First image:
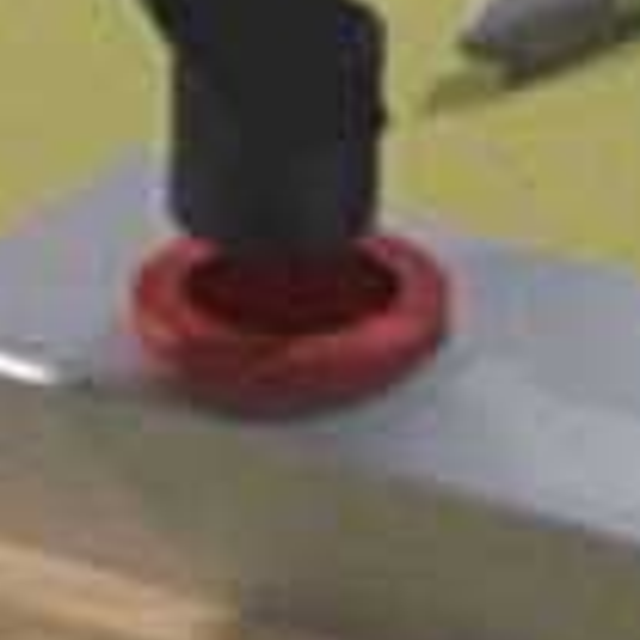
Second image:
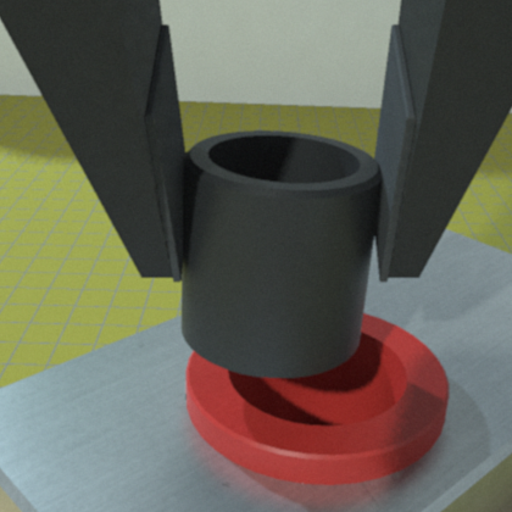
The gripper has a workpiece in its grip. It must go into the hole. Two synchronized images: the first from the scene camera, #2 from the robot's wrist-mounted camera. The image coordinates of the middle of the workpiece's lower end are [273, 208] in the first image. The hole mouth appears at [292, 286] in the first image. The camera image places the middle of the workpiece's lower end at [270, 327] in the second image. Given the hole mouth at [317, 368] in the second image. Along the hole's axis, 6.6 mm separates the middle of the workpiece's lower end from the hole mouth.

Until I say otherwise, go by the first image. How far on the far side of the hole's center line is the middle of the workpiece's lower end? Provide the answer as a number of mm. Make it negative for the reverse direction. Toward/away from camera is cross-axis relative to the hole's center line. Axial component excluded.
6.2
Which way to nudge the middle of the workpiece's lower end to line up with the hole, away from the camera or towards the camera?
Towards
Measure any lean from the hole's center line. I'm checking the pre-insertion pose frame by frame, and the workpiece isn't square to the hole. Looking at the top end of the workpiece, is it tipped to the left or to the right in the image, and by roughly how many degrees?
To the right, about 1.5°
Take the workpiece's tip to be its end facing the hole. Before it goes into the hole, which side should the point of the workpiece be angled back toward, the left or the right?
It should be angled back toward the right.
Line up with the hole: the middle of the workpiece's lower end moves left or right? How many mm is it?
Right, 2.0 mm
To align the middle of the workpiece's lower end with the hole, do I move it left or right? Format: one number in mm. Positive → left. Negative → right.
-2.0
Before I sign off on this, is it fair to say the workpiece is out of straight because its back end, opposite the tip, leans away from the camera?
No
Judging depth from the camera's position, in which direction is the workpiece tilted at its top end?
Toward the camera's position
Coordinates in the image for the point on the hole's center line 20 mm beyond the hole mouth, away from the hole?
[292, 123]
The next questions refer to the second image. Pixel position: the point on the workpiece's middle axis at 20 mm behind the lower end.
[282, 182]
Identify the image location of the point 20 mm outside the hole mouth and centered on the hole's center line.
[327, 234]
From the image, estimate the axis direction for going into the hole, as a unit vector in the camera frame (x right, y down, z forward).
[-0.04, 0.88, 0.47]
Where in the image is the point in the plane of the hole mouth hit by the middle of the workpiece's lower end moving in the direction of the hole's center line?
[269, 368]
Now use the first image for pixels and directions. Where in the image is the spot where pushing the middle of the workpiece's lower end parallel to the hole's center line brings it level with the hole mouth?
[273, 260]
